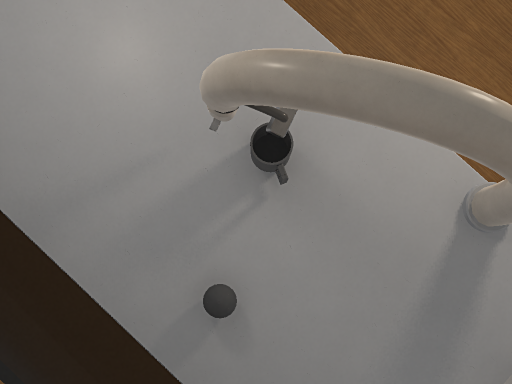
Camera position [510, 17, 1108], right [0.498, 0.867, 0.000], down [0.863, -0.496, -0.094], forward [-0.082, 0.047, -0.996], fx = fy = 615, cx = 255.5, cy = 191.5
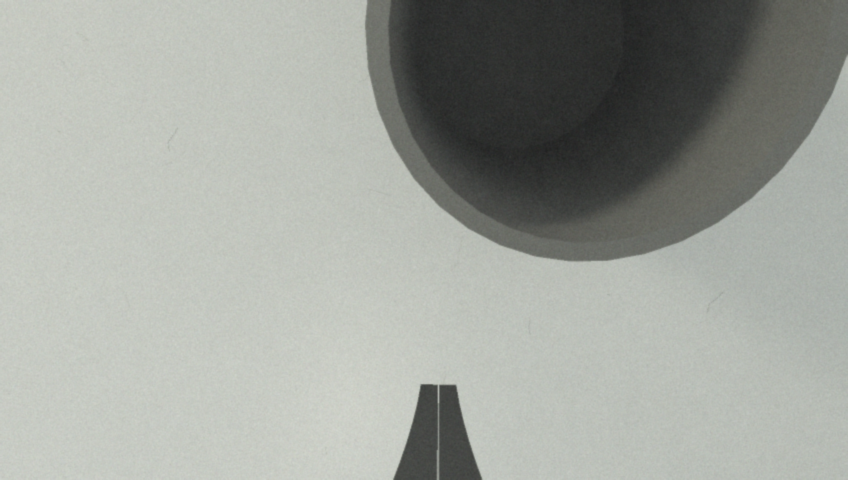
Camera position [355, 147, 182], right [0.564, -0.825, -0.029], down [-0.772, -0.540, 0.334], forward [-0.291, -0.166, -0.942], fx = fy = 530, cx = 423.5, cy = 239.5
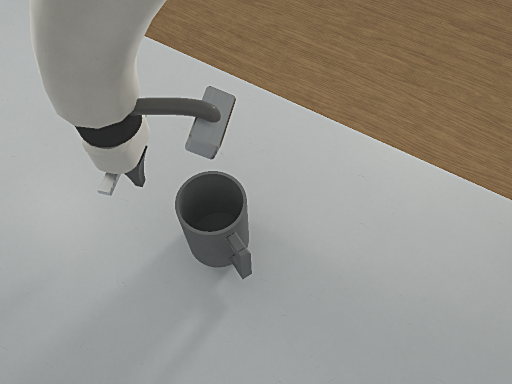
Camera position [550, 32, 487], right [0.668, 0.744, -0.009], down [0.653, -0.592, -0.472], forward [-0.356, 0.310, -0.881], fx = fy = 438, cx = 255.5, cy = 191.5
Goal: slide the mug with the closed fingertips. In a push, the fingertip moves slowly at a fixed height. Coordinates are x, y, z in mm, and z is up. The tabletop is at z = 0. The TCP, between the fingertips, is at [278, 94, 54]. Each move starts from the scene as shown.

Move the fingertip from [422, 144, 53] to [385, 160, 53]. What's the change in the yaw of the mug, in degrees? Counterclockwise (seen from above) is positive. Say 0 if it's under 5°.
36

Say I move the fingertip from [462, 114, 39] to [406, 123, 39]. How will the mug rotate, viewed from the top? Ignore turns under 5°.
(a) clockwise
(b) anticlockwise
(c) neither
c

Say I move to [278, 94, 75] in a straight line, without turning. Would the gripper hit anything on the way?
No
